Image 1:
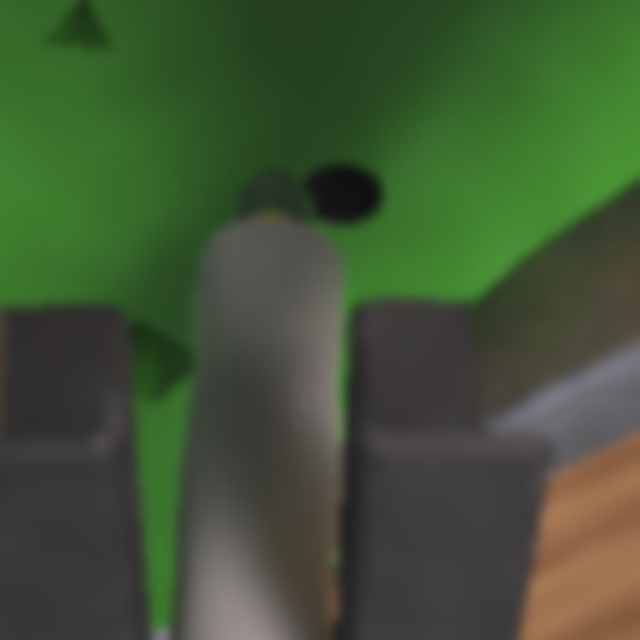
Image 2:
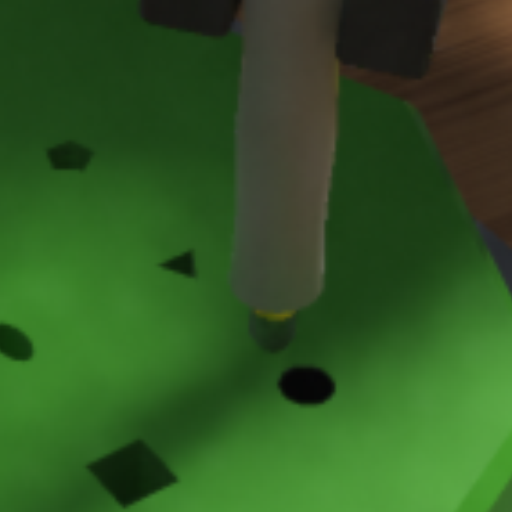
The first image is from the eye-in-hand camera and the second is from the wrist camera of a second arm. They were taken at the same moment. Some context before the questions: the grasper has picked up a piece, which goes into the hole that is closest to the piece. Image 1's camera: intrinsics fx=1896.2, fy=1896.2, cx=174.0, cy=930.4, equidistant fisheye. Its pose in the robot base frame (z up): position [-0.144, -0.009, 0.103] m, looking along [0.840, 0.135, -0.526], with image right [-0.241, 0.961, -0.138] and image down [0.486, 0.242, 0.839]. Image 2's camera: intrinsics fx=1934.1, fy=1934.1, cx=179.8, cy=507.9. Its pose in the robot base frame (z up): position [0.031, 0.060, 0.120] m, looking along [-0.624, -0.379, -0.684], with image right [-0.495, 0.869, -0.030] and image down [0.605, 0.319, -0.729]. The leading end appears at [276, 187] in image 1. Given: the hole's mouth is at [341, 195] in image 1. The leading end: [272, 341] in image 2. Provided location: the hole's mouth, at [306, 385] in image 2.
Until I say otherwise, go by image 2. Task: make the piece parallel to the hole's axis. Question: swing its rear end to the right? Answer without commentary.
yes

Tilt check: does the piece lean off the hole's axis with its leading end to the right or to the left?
right

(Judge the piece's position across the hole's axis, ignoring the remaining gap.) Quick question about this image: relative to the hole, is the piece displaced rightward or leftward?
It's displaced leftward.

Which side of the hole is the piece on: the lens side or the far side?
the far side

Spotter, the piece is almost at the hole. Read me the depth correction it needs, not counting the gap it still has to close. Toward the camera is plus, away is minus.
+3 mm

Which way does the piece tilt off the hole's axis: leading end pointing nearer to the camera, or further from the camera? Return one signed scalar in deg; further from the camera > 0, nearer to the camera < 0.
0
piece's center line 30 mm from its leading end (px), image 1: [250, 626]
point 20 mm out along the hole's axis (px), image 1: [350, 458]
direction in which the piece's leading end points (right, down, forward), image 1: [0.07, -0.89, 0.46]
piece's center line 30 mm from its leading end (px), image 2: [291, 44]
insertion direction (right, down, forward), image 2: [-0.05, 0.65, 0.76]
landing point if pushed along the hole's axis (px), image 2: [270, 358]
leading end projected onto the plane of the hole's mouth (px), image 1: [276, 164]
